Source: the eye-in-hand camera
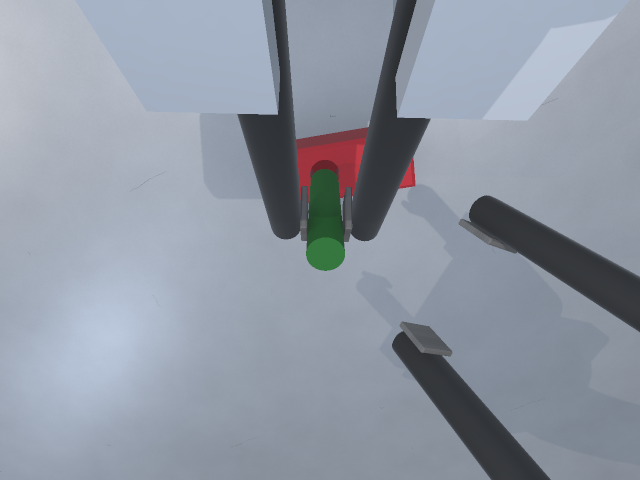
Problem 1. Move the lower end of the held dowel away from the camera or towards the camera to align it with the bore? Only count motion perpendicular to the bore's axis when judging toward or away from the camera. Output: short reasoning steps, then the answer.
Tip at (324, 182), bore at (324, 174)
Gap along the axis ≈ 7.8 mm
Pushed straight in, it lands at (324, 177)
Its miss has a component of 2.6 px away from the camera
Scale that way ≈ 2.1 px/mm
Offset = 2.6 / 2.1 = 1.2 mm
Answer: Towards

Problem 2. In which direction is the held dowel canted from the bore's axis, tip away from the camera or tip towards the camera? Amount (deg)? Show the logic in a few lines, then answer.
If it were straight, the held dowel would be seen about 18° from end-on
It's seen about 22° from end-on
Its tail end leans 22 - 18 = 4° away from the camera, so its tip points towards the camera
Answer: Towards, 4°
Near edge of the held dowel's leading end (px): (324, 168)
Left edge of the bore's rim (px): (310, 174)
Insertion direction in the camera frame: [0.00, -0.43, 0.90]
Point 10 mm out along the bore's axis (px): (325, 181)
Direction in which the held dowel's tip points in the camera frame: [0.00, -0.49, 0.87]
